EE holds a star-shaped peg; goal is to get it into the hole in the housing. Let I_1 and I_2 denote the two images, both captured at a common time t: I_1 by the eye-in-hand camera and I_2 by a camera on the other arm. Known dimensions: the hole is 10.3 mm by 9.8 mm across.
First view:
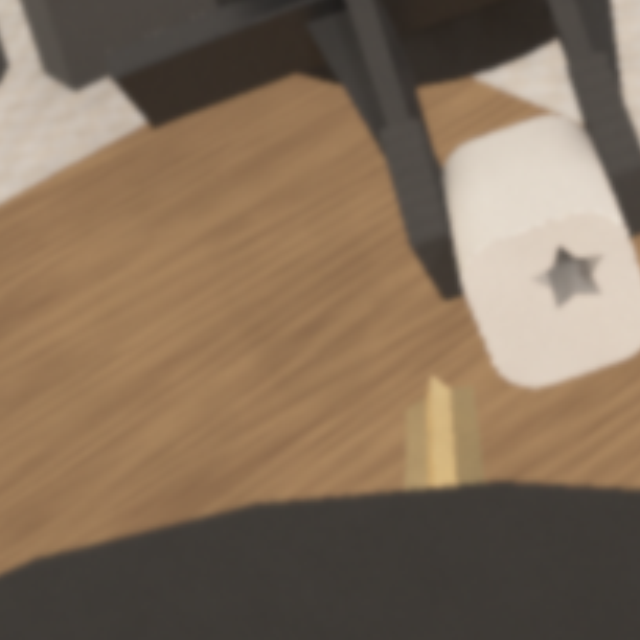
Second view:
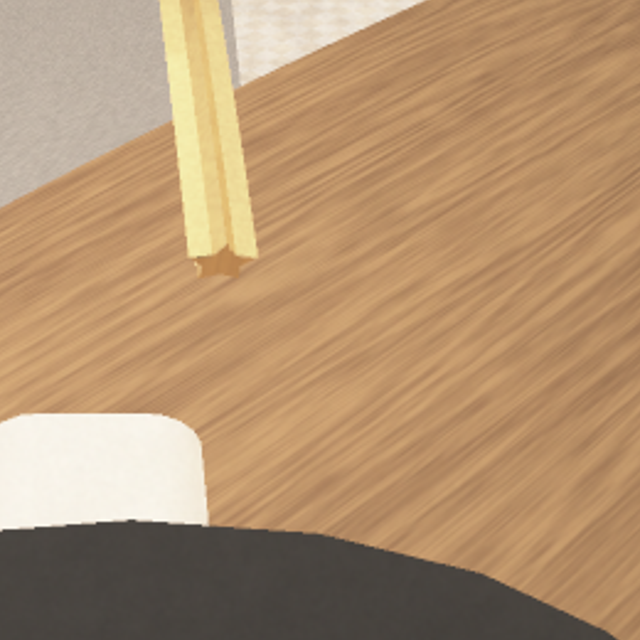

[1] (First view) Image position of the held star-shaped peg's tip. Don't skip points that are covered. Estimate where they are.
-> (443, 407)

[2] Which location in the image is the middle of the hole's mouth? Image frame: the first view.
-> (570, 276)

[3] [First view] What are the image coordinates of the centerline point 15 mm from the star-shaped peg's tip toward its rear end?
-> (446, 457)

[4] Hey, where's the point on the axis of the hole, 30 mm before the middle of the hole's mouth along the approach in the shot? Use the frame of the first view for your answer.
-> (612, 416)

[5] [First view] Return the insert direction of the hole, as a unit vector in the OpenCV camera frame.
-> [-0.08, -0.57, 0.82]

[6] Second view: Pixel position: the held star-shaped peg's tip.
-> (222, 264)

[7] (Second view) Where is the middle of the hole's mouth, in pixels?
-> (68, 470)

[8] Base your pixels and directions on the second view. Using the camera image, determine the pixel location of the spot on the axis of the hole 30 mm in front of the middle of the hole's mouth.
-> (68, 279)

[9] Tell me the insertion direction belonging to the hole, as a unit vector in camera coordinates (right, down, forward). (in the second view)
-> [0.00, 0.77, -0.64]

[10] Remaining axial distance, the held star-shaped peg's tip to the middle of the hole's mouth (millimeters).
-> 26.1 mm

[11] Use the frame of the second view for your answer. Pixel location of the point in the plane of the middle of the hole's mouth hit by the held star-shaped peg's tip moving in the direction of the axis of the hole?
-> (246, 433)

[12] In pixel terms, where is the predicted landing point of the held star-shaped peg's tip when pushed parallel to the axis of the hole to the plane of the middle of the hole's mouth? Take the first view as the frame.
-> (426, 285)

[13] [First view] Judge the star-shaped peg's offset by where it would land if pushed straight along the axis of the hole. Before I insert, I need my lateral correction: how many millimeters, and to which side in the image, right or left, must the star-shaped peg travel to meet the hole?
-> 18.7 mm, right

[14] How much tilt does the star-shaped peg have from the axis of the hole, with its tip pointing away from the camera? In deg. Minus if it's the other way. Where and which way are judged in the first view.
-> 17

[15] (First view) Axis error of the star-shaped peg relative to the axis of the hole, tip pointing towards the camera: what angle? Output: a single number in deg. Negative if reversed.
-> -17
